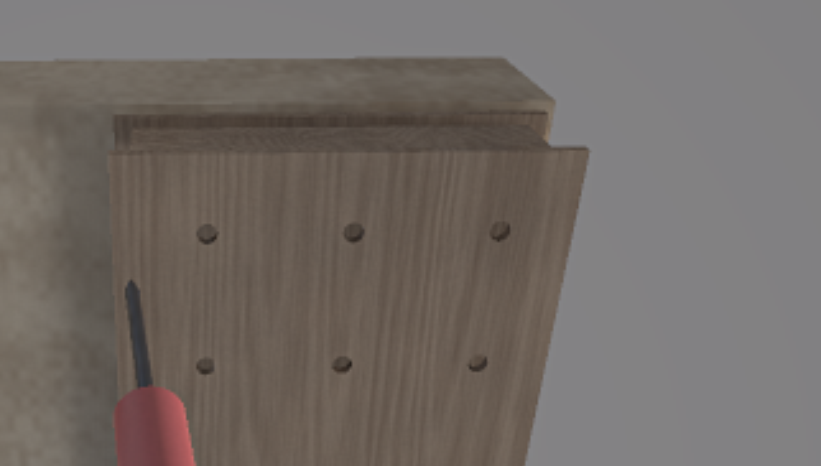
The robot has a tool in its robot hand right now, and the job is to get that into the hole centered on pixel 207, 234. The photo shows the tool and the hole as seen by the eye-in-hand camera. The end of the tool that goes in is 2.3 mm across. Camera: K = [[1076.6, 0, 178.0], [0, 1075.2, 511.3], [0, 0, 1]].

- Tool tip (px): (130, 280)
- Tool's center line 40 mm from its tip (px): (151, 431)
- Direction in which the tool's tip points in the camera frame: [-0.10, -0.65, 0.75]
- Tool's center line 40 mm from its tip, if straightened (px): (122, 402)
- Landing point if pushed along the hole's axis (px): (134, 217)

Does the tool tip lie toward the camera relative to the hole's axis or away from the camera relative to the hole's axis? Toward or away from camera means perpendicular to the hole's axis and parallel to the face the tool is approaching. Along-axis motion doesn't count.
Toward

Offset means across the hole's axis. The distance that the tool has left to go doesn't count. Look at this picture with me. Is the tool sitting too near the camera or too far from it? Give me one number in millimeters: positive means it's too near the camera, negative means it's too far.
+3.3 mm

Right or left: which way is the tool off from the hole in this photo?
It's off to the left.

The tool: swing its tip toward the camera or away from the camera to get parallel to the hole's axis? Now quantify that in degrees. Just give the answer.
Away, 6°

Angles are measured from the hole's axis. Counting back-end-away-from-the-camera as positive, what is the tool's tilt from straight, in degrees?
6 degrees
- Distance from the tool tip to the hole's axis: 13.4 mm
